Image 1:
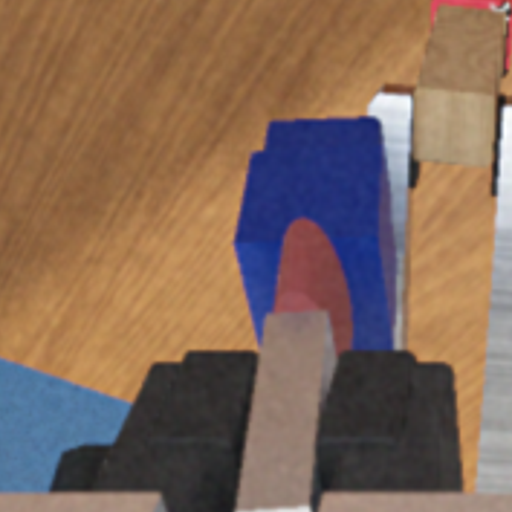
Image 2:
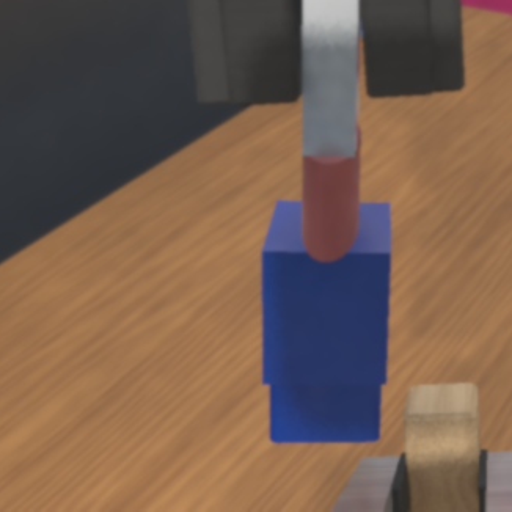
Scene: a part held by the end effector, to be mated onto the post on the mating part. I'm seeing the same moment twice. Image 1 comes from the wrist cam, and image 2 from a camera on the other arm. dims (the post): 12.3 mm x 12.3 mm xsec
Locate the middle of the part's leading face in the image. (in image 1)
(332, 165)
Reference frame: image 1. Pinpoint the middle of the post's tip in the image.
(452, 131)
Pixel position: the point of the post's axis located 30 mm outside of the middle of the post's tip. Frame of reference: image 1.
(433, 230)
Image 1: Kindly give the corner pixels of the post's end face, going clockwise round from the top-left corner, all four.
(418, 95), (489, 102), (485, 165), (417, 158)
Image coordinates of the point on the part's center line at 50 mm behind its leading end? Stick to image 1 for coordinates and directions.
(308, 387)
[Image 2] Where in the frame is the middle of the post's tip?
(441, 398)
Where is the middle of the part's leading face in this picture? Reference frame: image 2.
(327, 412)
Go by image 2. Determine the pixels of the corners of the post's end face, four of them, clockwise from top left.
(412, 385), (472, 382), (471, 411), (407, 414)
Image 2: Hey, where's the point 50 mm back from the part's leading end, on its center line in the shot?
(332, 120)
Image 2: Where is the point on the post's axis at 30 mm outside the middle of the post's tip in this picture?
(431, 230)
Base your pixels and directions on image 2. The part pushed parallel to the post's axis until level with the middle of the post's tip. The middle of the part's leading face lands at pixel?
(328, 422)
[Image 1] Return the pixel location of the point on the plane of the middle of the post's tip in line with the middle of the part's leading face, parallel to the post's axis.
(333, 160)
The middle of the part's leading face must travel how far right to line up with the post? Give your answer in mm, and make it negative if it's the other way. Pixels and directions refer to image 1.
16.2
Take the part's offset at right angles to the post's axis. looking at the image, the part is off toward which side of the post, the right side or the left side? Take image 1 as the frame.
the left side
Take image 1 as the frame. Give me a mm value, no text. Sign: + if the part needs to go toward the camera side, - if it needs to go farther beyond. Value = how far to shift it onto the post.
11.0
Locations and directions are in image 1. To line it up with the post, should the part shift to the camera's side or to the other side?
the camera's side
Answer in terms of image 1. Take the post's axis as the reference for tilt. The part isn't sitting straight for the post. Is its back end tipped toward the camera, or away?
Away
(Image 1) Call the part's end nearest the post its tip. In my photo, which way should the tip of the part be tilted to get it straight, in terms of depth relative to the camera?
Away from the camera
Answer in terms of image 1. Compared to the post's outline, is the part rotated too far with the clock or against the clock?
against
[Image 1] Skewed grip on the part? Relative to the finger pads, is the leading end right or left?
left
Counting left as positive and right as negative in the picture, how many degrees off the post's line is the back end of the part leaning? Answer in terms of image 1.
-7°
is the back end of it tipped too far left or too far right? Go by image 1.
right
